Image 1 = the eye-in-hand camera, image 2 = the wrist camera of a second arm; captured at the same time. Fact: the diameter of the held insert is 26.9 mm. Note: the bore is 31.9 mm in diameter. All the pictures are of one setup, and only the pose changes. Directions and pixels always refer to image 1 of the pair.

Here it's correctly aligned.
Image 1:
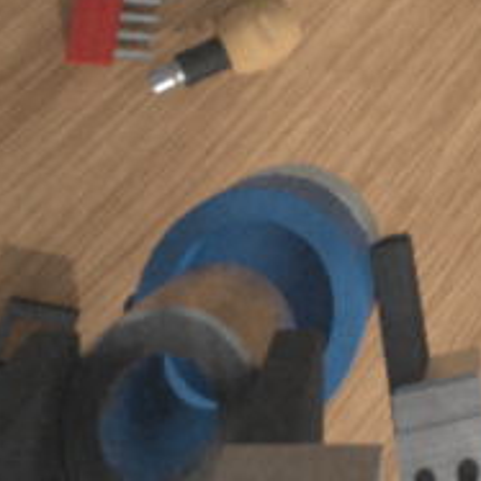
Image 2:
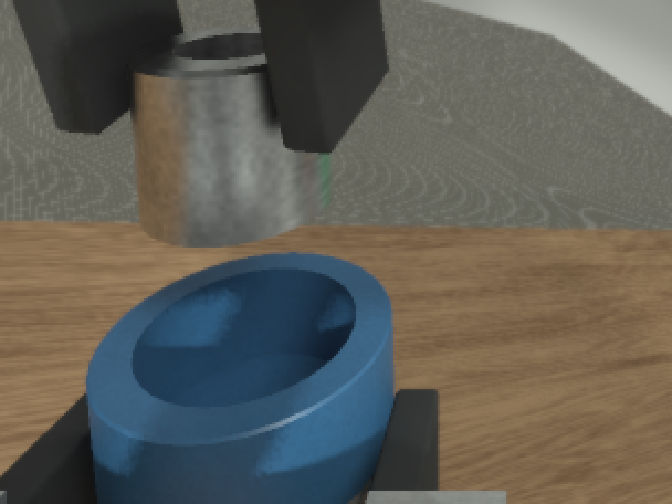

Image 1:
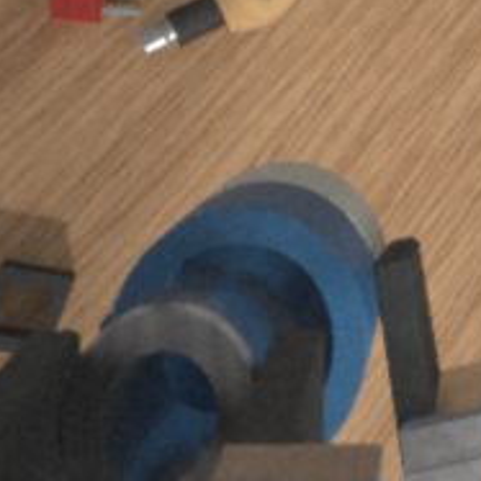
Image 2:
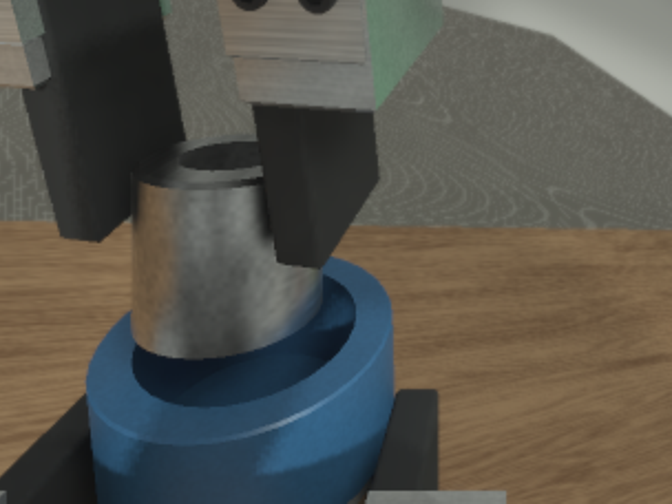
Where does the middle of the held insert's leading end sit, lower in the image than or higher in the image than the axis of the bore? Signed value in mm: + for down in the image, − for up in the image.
+0.3

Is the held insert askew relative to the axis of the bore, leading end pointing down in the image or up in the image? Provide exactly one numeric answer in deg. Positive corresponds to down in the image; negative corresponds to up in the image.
+7
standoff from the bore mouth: 3.2 mm

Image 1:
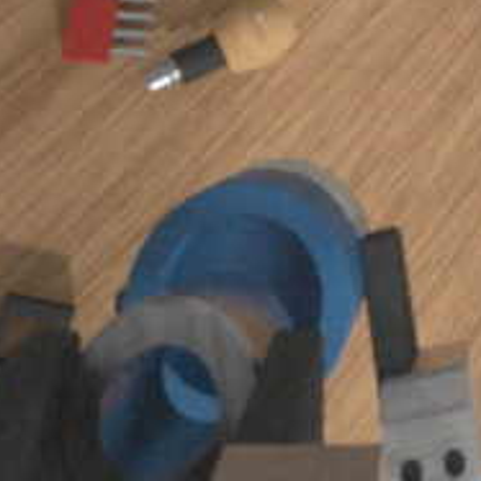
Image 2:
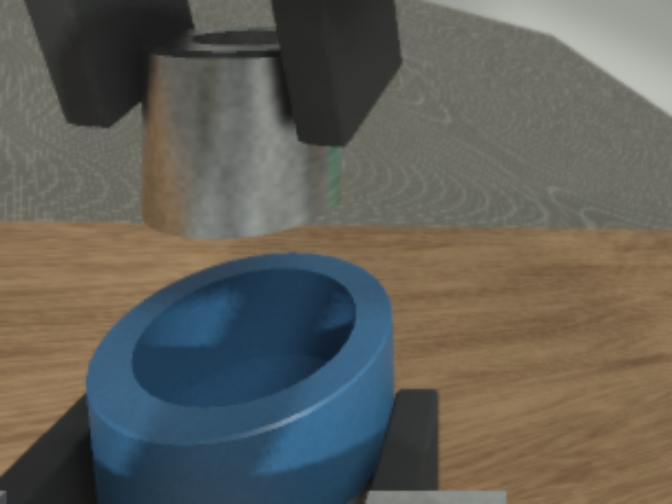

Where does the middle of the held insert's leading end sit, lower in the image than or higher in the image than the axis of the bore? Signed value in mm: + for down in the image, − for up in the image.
+2.5

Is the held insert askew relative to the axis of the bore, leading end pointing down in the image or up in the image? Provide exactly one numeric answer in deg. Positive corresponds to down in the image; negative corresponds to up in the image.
+6
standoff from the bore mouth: 22.3 mm
